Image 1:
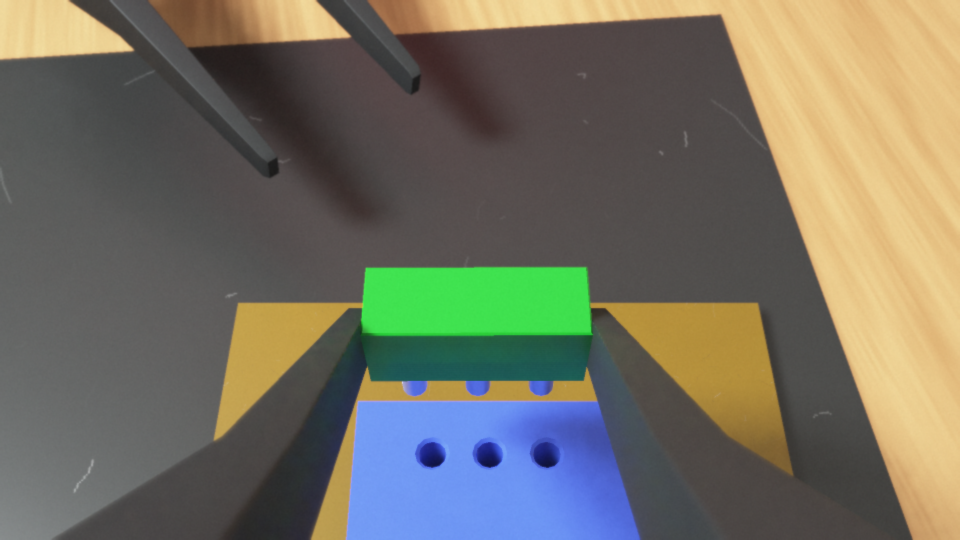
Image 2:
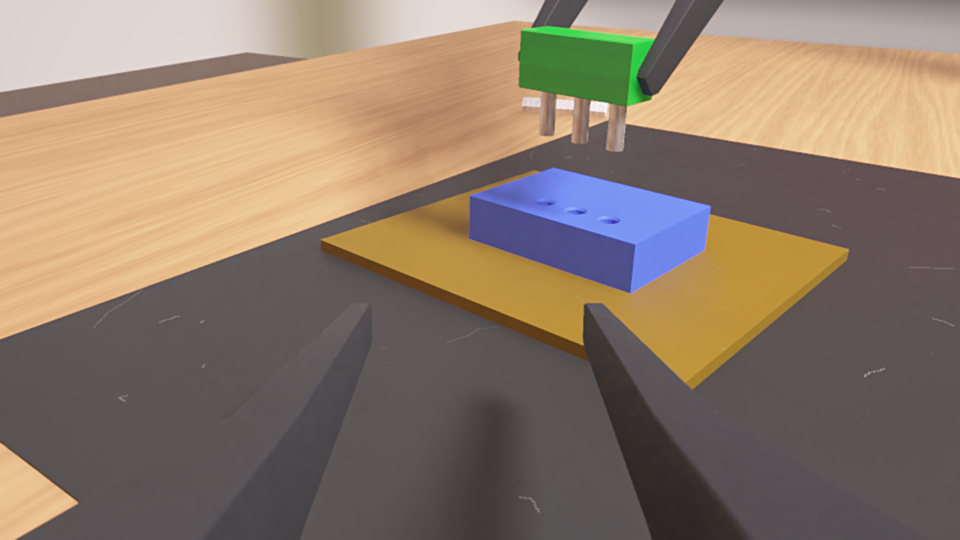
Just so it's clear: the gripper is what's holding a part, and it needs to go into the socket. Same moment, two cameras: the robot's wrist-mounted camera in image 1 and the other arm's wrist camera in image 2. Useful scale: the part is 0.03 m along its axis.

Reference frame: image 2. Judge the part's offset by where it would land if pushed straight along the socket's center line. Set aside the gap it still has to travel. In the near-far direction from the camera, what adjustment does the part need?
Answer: Move it farther from the camera.
